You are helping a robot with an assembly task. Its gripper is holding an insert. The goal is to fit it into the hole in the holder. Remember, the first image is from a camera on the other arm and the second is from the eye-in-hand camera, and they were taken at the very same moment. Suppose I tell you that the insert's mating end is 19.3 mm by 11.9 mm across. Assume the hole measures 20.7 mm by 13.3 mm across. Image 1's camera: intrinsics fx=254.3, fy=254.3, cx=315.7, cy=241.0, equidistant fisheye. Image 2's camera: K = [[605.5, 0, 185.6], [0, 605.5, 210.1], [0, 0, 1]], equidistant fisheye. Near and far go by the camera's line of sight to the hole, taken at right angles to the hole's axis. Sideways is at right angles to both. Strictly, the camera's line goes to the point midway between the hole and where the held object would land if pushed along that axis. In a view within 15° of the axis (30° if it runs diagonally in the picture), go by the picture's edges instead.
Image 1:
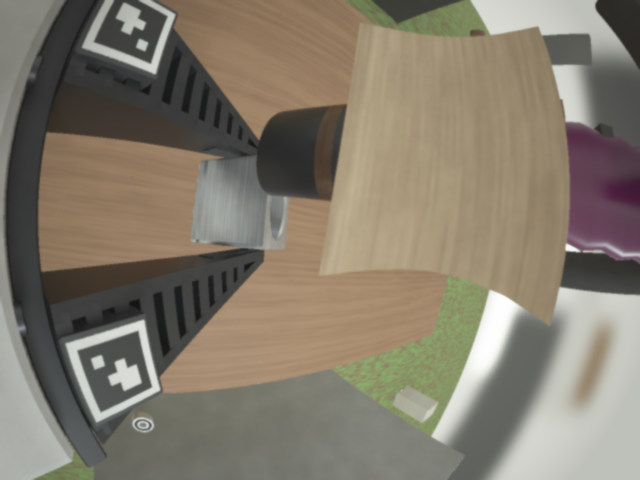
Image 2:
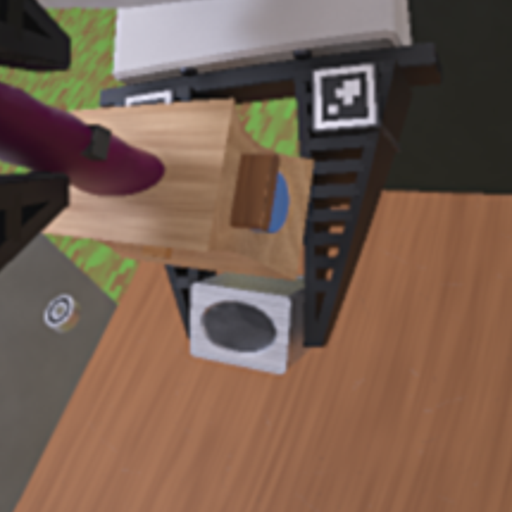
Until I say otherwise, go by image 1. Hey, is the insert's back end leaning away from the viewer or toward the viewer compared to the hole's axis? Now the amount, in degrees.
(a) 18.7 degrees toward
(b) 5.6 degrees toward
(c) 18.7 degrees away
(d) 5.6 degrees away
a
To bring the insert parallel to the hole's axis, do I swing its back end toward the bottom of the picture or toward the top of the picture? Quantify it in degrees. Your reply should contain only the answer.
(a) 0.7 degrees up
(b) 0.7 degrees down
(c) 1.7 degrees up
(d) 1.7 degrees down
c
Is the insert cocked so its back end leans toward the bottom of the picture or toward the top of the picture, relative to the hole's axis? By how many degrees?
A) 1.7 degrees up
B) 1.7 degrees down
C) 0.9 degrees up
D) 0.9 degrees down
B
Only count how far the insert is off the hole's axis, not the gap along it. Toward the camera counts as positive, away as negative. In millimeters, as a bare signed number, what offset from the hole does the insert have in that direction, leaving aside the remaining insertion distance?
23
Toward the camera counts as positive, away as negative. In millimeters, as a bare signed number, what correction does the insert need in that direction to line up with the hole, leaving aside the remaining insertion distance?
-23
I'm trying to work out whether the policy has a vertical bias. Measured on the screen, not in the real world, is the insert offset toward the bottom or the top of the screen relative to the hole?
Top
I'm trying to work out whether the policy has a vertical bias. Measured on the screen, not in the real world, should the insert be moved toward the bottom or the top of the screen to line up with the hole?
Bottom
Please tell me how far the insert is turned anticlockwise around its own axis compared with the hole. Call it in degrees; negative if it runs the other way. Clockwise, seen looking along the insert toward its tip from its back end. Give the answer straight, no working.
+0.9
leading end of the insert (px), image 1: (275, 152)
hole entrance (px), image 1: (278, 205)
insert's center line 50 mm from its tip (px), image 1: (534, 171)
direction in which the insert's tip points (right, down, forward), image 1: [-0.86, -0.17, 0.48]
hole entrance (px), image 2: (237, 328)
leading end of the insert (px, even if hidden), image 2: (259, 234)
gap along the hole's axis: 7 mm
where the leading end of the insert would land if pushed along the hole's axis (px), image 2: (271, 230)
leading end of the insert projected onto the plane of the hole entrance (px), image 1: (245, 154)
